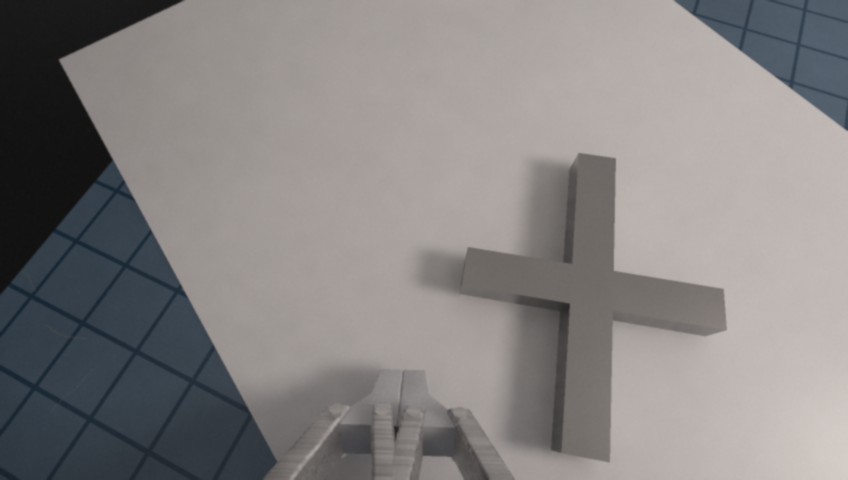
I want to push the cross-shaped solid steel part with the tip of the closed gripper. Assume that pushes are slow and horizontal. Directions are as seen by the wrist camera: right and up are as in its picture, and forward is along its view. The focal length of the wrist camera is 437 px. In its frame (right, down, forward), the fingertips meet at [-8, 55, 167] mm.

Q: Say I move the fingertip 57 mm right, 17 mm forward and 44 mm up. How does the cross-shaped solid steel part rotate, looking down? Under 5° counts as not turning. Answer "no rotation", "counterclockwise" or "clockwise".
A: clockwise
